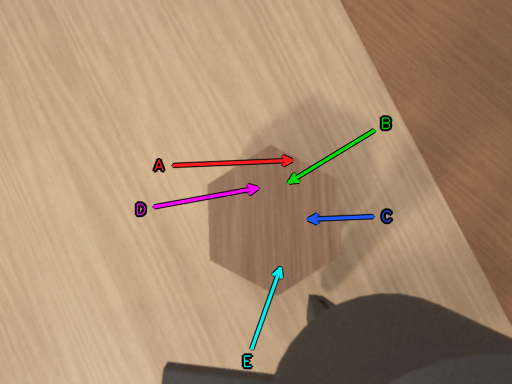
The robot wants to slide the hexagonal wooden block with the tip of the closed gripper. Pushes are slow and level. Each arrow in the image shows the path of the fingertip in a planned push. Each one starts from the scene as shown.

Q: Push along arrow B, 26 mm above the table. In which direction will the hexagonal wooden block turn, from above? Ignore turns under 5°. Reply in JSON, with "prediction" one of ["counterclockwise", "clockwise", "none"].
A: {"prediction": "counterclockwise"}

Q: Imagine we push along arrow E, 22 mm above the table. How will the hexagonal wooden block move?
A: It slides, and turns counterclockwise by about 10° (seen from above).
